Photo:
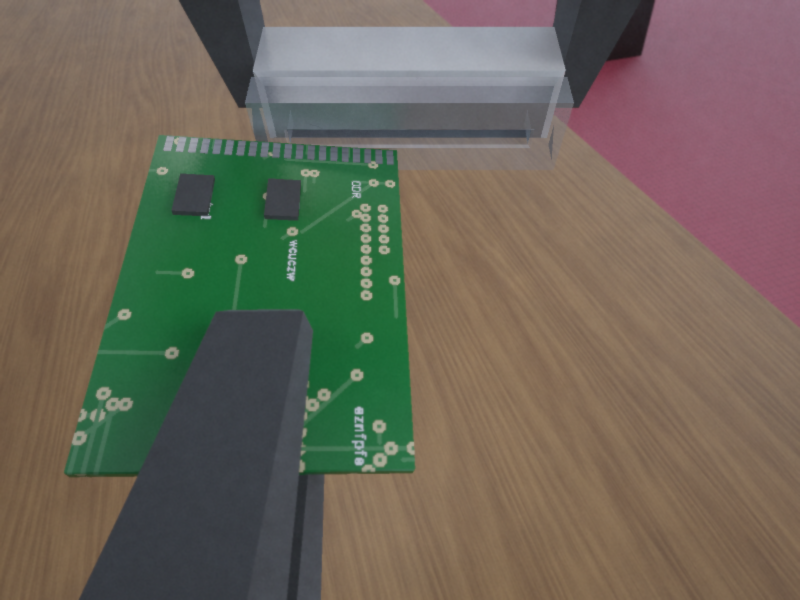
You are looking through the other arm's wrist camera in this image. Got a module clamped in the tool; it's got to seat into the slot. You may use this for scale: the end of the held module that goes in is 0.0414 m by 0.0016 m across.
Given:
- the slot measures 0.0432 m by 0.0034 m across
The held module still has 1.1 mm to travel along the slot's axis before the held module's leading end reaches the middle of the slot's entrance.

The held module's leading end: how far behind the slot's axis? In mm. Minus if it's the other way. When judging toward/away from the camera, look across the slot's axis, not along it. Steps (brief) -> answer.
Leading end at (281, 145), slot at (409, 138)
Gap along the axis ≈ 1.1 mm
Pushed straight in, it lands at (282, 141)
Its miss has a component of 17.2 px away from the viewer
Scale that way ≈ 4.31 px/mm
Offset = 17.2 / 4.31 = 4.0 mm
Answer: 4.0
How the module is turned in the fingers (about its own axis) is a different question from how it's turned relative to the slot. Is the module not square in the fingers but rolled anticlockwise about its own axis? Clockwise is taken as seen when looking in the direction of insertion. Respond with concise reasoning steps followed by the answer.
Across its leading end, its midline runs from (161, 137) to (395, 152)
Square in the fingers, that would run from (170, 157) to (395, 132)
So it's rolled about 13° clockwise
Answer: no
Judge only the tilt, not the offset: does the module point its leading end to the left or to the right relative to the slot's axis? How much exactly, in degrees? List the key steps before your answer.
Leading end at (281, 145)
30 mm back along its center line: (266, 284)
If it were straight, that would be at (257, 284)
The difference has a component of 9.5 px to the right
At about 6.86 px/mm, that's 9.5 / 6.86 = 1.4 mm
Its back end leans asin(1.4 / 30) = 3° that way, so its leading end points to the left
Answer: left, 3°
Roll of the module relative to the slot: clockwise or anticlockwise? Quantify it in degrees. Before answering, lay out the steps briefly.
Across its leading end, its midline runs from (161, 137) to (395, 152)
Matched to the slot, that would run from (165, 149) to (396, 141)
So it's rolled about 7° clockwise
Answer: clockwise, 7°
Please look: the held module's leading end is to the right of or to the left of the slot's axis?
left
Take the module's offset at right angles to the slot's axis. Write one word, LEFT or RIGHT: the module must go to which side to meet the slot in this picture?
RIGHT
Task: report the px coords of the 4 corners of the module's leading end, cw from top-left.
(160, 134), (396, 149), (395, 156), (162, 141)
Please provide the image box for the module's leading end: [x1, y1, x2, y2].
[160, 134, 396, 156]
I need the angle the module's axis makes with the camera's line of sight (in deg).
43°
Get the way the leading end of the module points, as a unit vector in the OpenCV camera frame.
[-0.05, -0.84, 0.54]
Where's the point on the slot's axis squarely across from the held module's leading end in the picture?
(409, 142)
